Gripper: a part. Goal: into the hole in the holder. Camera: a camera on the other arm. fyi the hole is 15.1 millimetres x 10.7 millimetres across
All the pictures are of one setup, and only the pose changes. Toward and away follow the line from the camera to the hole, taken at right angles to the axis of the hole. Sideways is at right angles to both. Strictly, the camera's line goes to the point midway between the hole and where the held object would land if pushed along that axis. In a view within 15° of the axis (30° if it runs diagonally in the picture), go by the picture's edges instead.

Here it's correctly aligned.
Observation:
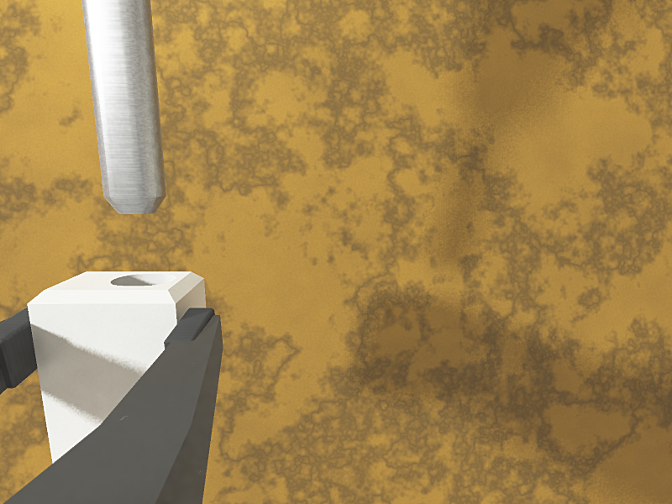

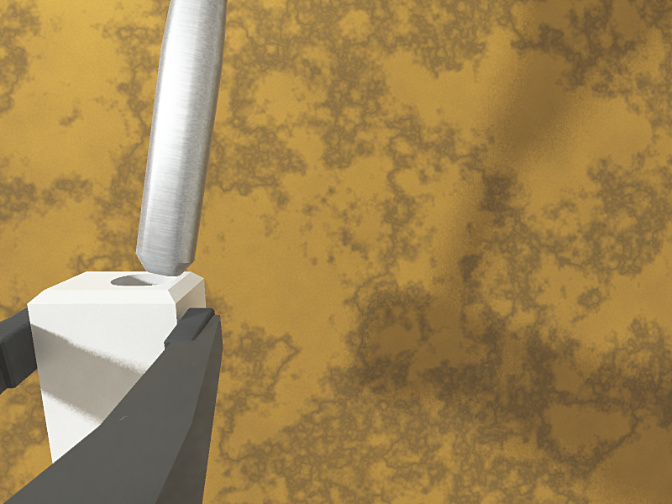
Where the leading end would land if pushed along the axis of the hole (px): [164, 279]
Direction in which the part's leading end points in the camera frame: [-0.19, 0.97, 0.14]

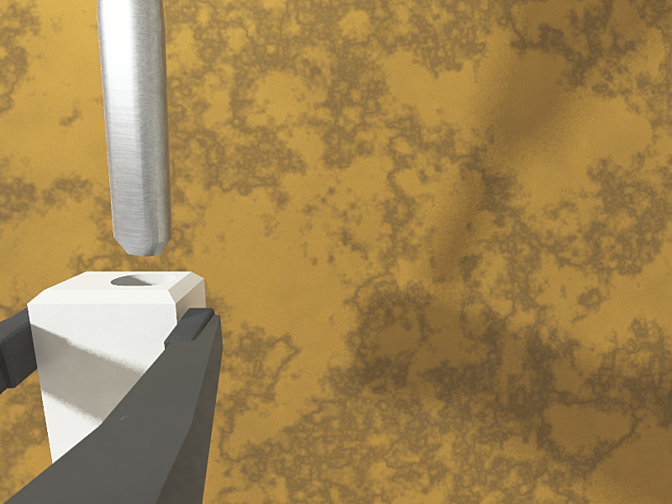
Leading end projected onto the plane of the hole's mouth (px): [146, 277]
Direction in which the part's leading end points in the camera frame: [-0.08, 0.95, 0.29]

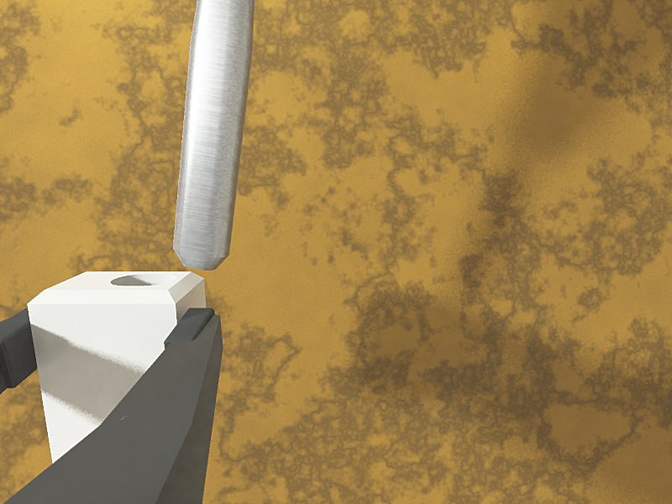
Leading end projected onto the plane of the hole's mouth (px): [200, 276]
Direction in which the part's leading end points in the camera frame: [-0.17, 0.96, 0.21]

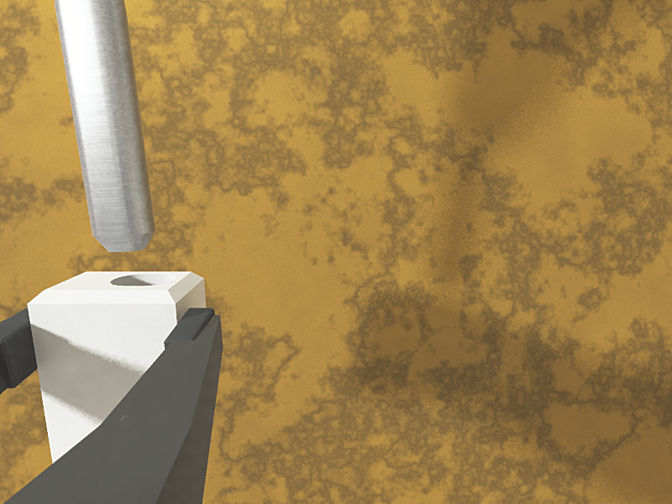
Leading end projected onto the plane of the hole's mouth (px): [130, 282]
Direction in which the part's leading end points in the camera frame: [0.04, 0.98, 0.20]

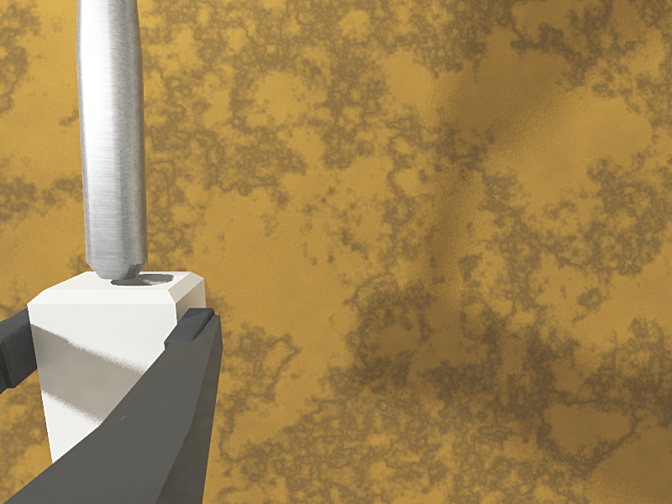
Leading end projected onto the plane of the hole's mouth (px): [118, 280]
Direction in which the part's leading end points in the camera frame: [-0.05, 0.99, 0.15]
